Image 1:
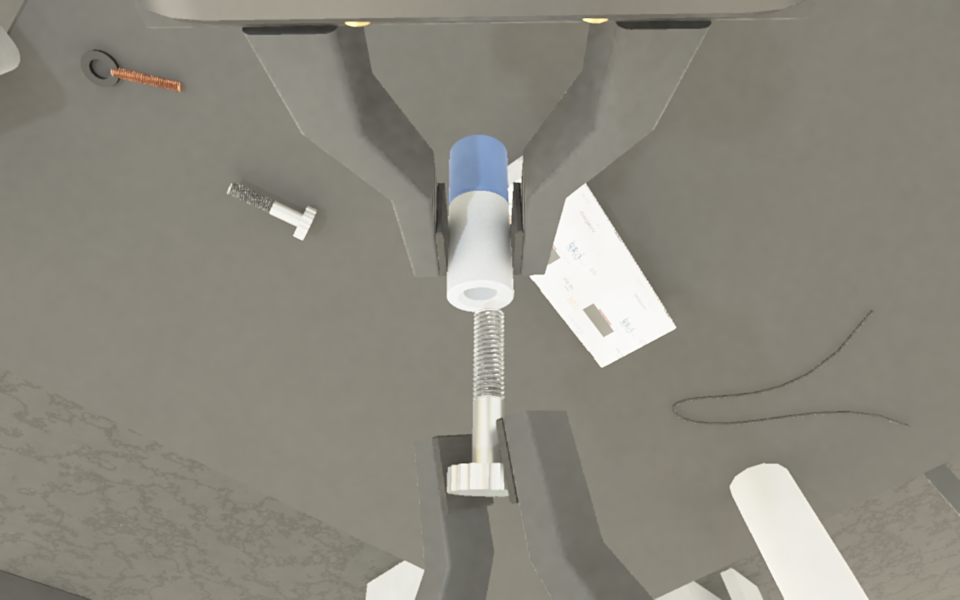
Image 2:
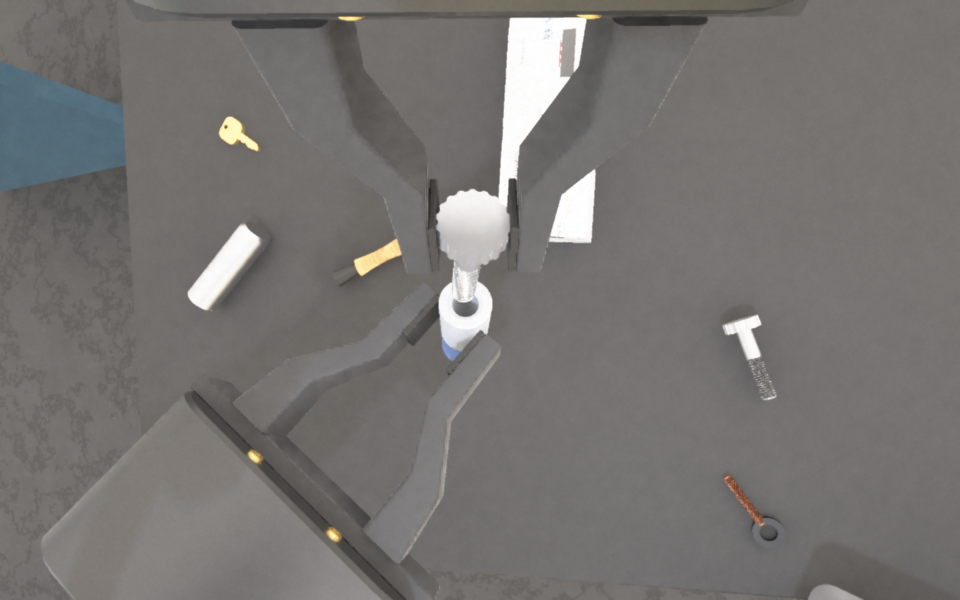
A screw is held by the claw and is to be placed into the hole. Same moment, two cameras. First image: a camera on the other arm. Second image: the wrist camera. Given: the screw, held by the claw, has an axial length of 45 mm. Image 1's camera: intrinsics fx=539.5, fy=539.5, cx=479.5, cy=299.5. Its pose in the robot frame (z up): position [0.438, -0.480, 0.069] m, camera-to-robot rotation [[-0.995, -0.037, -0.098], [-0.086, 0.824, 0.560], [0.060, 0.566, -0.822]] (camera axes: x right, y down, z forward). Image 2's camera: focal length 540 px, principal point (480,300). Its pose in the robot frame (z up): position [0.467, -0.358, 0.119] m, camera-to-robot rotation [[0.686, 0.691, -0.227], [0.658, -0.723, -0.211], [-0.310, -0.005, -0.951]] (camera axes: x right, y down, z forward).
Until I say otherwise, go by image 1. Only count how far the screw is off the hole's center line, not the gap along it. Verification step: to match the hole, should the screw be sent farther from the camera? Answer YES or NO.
NO

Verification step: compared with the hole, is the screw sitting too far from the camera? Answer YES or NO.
YES

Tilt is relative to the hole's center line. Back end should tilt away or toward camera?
toward

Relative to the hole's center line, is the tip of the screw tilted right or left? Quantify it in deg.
1° right
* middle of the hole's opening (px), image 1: (480,297)
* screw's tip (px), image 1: (489,313)
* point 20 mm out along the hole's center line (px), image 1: (481,368)
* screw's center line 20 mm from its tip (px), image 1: (488,386)
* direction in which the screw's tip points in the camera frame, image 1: [0.01, -0.91, 0.42]
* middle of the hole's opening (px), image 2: (465,302)
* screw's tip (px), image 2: (463,291)
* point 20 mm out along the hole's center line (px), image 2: (466,279)
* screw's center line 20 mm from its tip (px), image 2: (467,265)
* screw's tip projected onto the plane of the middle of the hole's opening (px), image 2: (463,295)
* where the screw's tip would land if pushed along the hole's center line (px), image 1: (488,300)
